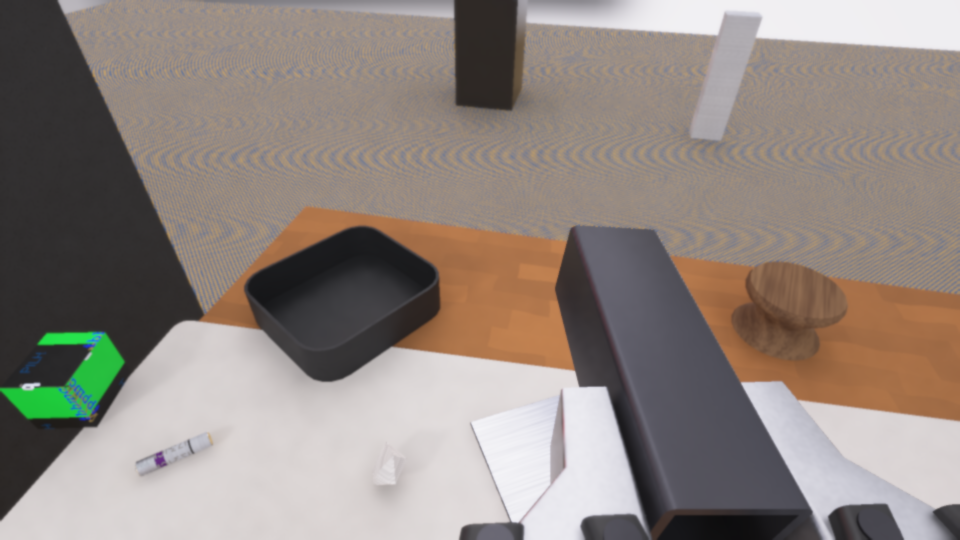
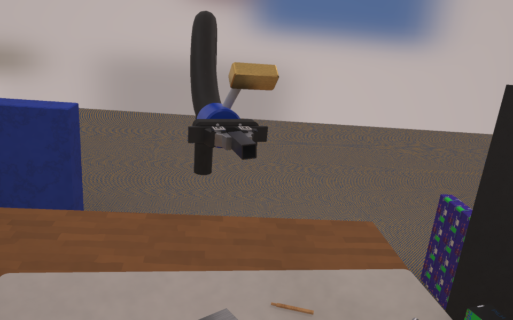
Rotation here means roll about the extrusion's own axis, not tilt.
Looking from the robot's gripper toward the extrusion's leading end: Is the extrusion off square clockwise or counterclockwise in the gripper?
clockwise

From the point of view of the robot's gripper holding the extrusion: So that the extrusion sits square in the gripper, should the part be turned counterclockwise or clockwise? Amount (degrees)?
counterclockwise, 5°

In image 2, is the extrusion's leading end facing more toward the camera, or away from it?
toward

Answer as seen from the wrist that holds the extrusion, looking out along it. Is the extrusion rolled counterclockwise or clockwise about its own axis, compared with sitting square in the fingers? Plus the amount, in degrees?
clockwise, 5°

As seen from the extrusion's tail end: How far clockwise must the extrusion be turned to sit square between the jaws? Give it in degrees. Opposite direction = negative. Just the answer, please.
-5
